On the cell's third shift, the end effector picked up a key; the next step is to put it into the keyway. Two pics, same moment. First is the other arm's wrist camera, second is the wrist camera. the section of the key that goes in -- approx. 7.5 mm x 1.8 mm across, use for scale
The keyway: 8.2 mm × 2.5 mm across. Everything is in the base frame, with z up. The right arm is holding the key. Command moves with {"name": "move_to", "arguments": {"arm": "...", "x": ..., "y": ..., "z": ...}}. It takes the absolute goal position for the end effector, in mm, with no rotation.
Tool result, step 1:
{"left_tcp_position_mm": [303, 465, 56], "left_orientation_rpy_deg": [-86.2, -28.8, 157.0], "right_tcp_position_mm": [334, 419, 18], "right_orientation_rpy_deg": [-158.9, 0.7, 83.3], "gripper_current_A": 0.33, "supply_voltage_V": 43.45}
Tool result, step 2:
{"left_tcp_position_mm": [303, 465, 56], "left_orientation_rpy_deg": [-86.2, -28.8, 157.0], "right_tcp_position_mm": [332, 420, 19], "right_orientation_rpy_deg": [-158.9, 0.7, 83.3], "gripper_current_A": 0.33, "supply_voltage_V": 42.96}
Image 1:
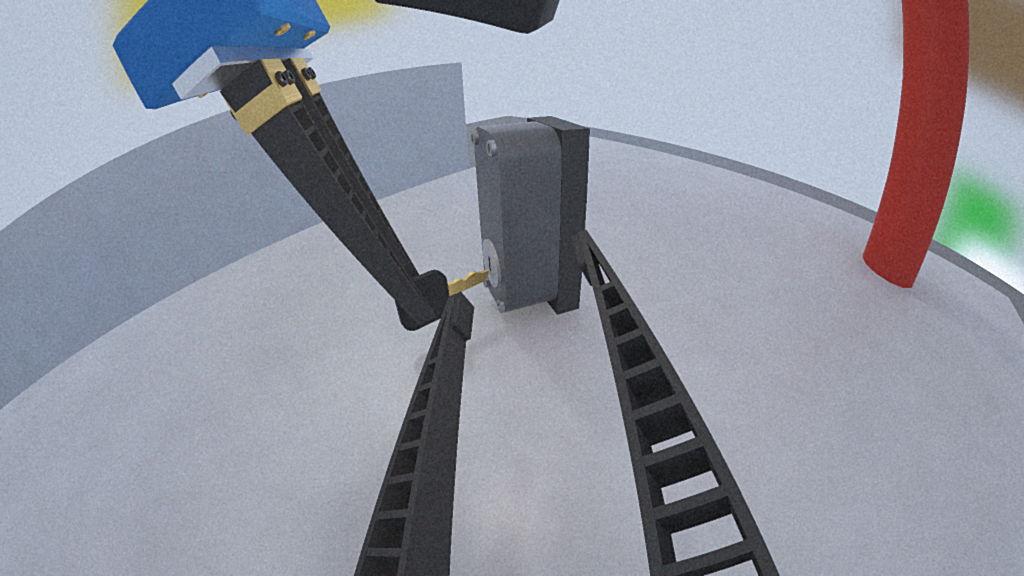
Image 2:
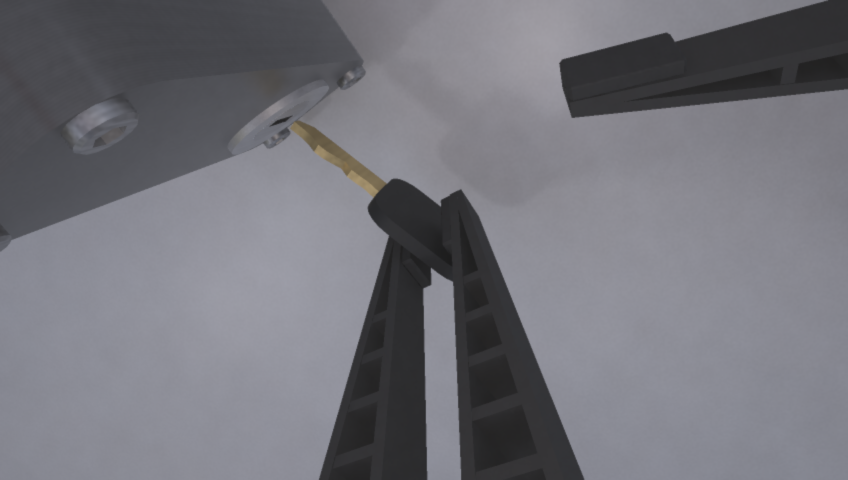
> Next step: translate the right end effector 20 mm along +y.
{"name": "move_to", "arguments": {"arm": "right", "x": 332, "y": 440, "z": 19}}
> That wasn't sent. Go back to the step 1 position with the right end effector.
{"name": "move_to", "arguments": {"arm": "right", "x": 334, "y": 419, "z": 18}}
